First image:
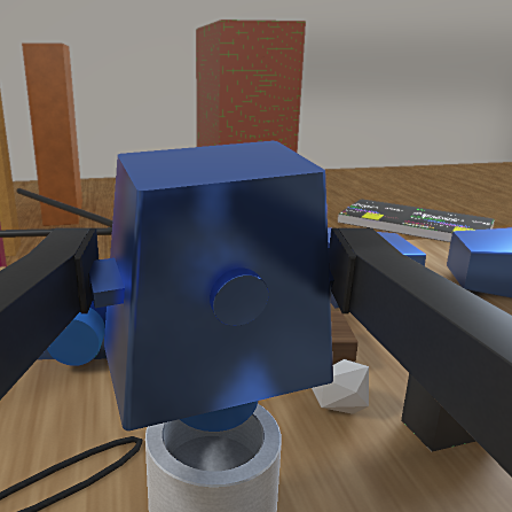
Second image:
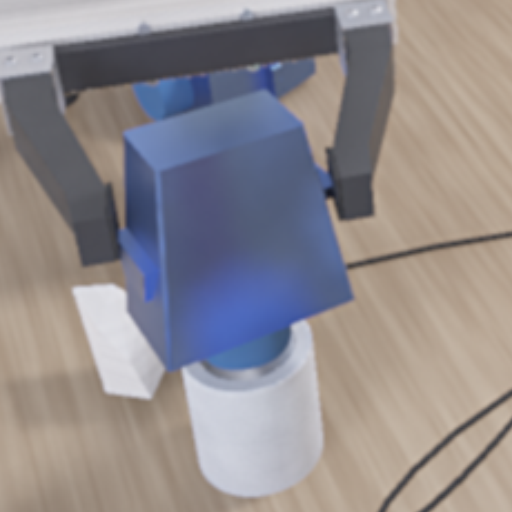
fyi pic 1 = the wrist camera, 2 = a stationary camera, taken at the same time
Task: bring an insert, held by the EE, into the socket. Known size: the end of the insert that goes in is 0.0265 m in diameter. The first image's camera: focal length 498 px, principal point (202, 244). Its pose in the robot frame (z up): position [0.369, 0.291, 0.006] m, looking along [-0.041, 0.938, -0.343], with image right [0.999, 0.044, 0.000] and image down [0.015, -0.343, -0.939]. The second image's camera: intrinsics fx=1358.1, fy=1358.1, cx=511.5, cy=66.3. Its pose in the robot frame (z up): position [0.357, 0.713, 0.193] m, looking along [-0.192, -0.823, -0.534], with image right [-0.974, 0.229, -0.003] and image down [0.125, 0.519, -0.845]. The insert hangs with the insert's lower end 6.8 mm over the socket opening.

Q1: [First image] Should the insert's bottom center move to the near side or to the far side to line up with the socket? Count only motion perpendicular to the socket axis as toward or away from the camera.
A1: near side
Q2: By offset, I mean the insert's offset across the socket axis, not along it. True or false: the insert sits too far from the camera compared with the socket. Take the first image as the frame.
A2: True
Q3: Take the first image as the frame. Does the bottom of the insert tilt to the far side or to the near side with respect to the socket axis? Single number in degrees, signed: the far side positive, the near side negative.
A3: +7
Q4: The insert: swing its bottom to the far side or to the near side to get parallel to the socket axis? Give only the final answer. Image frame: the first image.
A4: near side
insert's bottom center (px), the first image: (212, 397)
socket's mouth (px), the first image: (213, 431)
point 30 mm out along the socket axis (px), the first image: (214, 339)
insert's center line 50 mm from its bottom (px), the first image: (215, 244)
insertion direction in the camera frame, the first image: [0.00, 0.94, 0.34]
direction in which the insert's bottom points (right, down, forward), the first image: [0.00, 0.89, 0.45]
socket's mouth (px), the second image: (246, 345)
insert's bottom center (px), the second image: (246, 343)
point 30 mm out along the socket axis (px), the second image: (235, 267)
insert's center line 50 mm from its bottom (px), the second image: (223, 195)
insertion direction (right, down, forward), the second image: [0.00, 0.85, 0.53]
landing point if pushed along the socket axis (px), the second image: (249, 360)
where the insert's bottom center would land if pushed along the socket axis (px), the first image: (212, 416)
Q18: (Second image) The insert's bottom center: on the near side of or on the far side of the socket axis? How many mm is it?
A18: near side, 6.4 mm
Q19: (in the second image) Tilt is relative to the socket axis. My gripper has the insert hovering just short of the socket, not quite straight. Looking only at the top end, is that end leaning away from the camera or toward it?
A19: Away from the camera.
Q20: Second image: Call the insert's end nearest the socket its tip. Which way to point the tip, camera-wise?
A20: Away from the camera.
